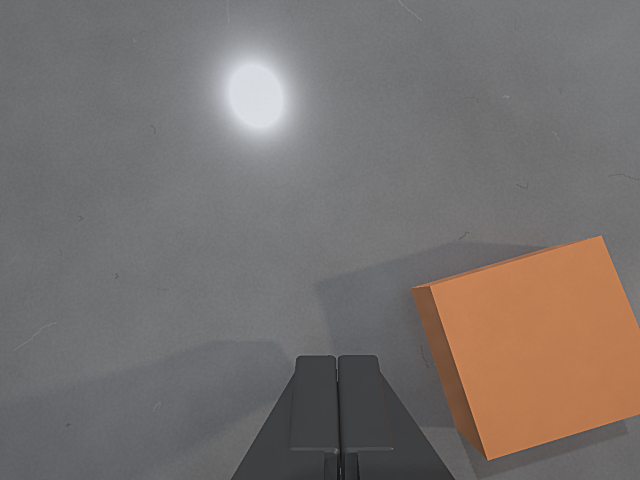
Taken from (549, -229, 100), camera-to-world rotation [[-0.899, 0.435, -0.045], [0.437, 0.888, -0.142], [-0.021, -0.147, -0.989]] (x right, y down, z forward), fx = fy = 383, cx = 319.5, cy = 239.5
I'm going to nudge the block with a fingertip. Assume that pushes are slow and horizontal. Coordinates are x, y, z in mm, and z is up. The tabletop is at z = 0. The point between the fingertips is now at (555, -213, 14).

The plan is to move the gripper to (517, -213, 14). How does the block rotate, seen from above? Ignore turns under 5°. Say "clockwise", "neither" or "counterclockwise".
clockwise

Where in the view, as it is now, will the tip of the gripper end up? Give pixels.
(489, 298)

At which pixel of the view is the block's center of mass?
(523, 338)

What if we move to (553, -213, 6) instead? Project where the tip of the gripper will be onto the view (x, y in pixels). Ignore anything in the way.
(341, 368)
